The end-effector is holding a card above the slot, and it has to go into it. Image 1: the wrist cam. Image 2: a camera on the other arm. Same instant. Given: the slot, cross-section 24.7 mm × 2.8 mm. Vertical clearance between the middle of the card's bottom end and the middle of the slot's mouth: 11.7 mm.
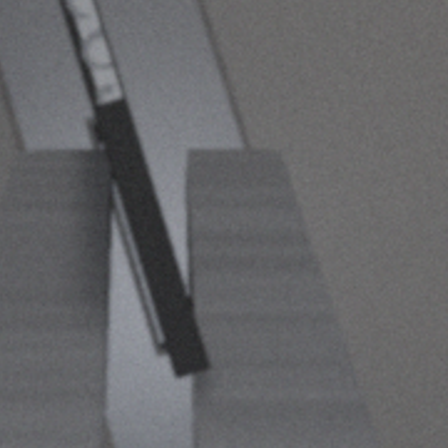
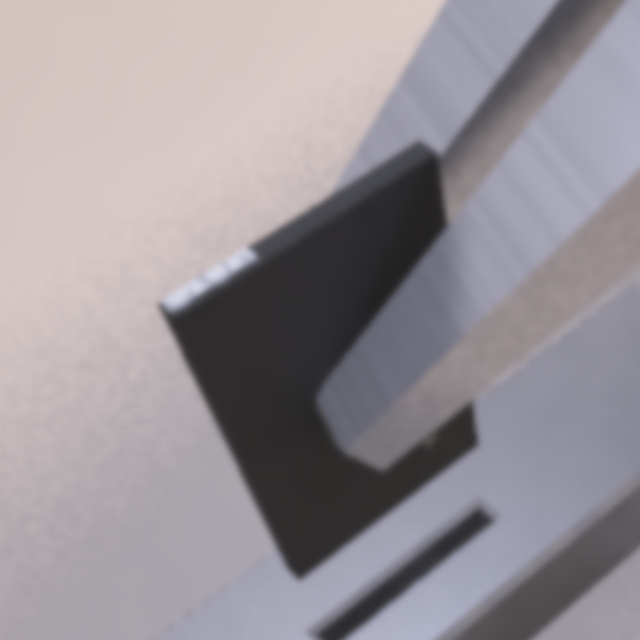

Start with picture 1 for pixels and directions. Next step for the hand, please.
It's lined up and straight, so push it straight in.

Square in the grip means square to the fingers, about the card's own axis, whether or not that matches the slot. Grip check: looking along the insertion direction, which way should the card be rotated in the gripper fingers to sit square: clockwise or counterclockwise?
Clockwise

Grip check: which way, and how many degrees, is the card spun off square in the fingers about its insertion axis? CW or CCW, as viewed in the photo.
CCW 17°
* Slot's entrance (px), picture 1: (139, 230)
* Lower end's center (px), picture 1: (138, 220)
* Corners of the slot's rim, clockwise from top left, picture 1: (92, 123), (117, 116), (187, 340), (161, 348)
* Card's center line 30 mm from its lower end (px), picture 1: (132, 177)
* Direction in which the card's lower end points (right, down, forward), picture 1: [0.00, 0.11, 0.99]
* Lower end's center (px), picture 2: (386, 506)
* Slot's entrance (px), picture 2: (406, 572)
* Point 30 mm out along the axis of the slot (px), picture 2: (346, 369)
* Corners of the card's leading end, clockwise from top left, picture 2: (287, 570), (466, 435), (479, 446), (300, 582)
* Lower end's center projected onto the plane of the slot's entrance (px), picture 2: (405, 572)
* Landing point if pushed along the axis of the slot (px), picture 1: (140, 230)

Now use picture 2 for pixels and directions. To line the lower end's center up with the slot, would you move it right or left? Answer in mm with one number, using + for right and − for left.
0.0
